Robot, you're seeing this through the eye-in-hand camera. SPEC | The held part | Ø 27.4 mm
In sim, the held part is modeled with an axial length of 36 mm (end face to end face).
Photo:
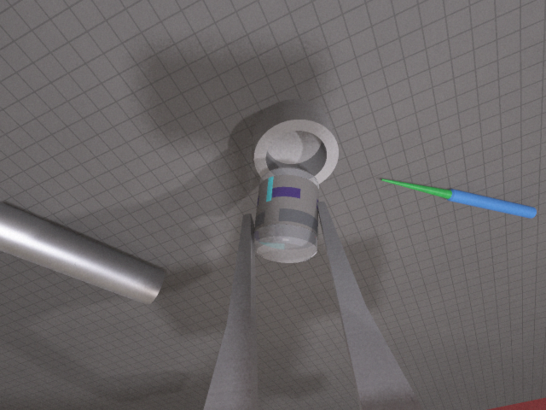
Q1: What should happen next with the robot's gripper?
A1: Tilt the held part's rear end 10.6 deg to the right and 20.0 deg nearer to the camera, pivoting on its leading end. Shift the held part 4.9 mm to the right and 5.2 mm nearer to the camera. Then guide it straight in.
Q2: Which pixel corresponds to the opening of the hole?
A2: (296, 158)
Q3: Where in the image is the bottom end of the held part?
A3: (289, 181)
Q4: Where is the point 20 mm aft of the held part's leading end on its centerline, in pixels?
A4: (286, 219)
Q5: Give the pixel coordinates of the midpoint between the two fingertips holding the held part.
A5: (284, 213)
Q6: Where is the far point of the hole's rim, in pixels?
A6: (299, 181)
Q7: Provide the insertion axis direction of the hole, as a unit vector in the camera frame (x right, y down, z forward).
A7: [-0.05, -0.65, 0.76]
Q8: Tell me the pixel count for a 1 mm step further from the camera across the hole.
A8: 1.7
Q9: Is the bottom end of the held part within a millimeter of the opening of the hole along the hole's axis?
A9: no
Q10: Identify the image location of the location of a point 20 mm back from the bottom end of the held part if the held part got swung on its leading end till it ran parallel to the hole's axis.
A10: (293, 209)
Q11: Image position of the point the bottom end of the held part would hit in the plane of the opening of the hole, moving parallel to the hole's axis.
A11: (287, 168)
